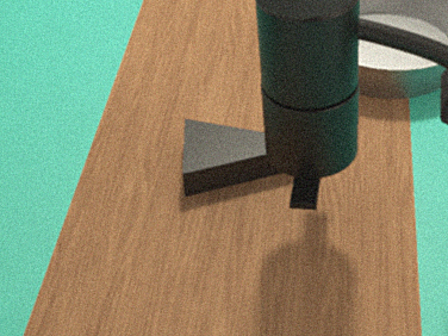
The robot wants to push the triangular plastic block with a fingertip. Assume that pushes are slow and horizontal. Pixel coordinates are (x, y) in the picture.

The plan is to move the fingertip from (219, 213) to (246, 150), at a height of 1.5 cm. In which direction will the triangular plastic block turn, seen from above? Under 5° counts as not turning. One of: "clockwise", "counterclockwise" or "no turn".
counterclockwise
